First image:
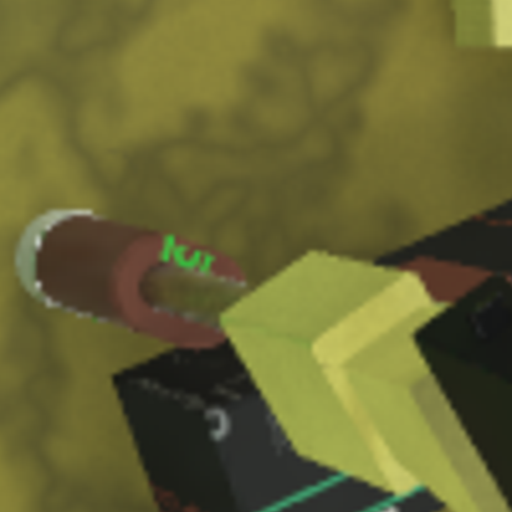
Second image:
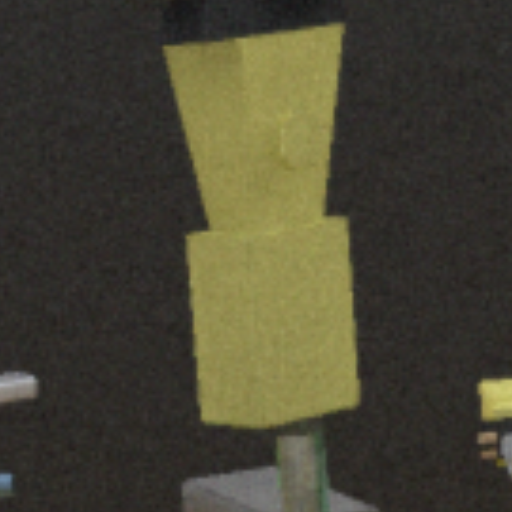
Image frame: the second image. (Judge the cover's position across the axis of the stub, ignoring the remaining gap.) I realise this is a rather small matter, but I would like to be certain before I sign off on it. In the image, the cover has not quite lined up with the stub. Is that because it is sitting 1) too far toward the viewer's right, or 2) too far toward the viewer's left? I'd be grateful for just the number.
2
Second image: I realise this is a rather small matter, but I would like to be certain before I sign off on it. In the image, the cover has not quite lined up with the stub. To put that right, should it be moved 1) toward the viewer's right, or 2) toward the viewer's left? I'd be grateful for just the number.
1
